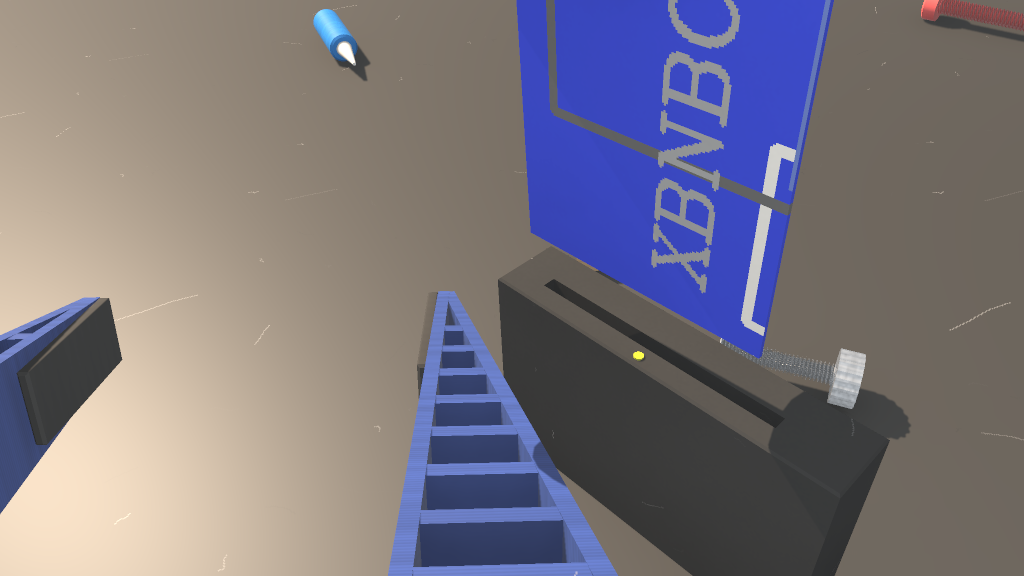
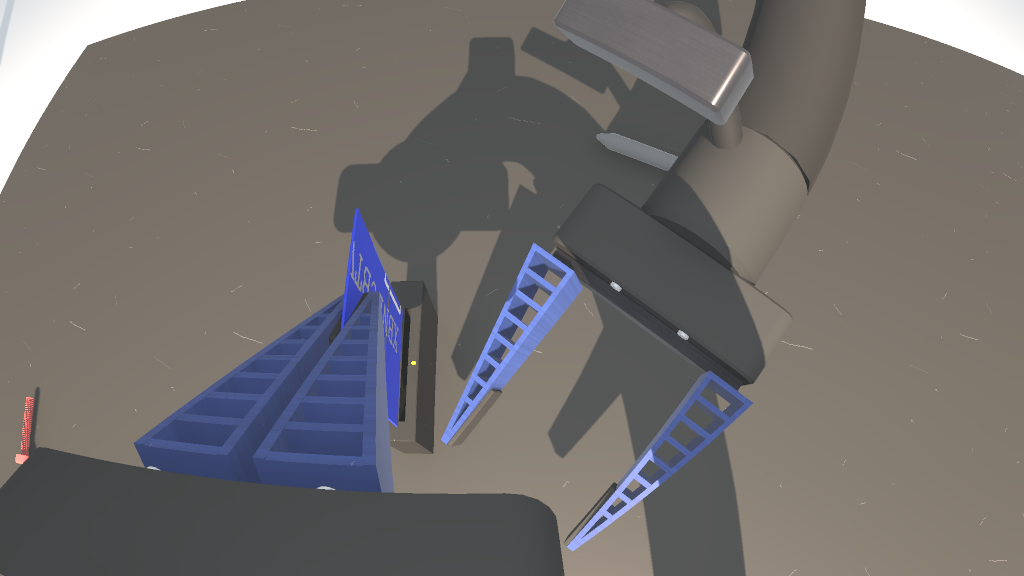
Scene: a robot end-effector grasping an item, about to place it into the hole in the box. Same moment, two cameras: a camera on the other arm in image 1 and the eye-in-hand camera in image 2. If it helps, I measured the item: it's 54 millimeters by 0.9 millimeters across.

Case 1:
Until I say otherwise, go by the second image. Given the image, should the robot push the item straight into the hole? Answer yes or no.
No. Swing the item's top 2 degrees left, pivoting on its bottom. Move the item 5.2 mm up in the image. Then slide it straight in.
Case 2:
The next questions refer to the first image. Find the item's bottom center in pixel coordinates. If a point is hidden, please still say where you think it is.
[634, 288]
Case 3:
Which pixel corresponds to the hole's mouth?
[652, 345]
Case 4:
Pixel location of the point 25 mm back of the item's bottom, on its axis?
[640, 177]
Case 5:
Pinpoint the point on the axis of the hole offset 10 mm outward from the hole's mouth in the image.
[656, 306]
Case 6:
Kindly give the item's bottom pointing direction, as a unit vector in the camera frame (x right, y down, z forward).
[0.06, 0.75, 0.66]
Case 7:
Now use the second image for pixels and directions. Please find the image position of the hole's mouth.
[404, 363]
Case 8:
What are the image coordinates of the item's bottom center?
[399, 367]
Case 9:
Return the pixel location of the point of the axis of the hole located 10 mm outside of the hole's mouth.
[400, 356]
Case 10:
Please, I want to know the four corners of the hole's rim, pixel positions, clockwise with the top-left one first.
[405, 308], [411, 308], [405, 421], [398, 421]
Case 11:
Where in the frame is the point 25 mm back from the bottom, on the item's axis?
[387, 349]
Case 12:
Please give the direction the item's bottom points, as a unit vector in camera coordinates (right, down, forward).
[-0.02, 0.42, 0.91]
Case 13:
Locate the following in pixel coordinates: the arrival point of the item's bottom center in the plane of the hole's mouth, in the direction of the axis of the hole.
[404, 373]
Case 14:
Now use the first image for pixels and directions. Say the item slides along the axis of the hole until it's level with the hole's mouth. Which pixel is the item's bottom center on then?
[631, 333]
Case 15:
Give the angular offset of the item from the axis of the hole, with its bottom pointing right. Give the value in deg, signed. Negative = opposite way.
1
